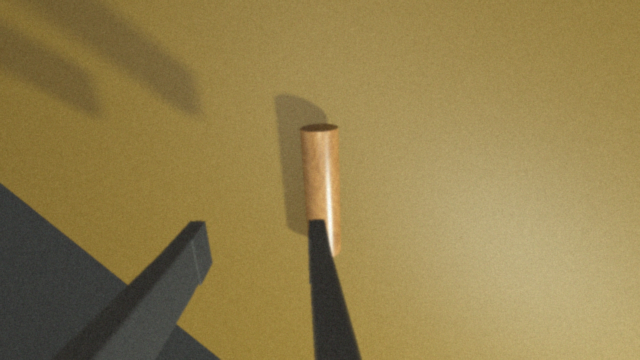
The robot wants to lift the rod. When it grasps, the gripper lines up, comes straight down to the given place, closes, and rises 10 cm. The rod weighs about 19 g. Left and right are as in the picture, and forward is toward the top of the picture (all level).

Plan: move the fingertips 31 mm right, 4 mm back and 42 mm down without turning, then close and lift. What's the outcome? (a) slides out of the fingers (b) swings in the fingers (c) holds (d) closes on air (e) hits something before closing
d
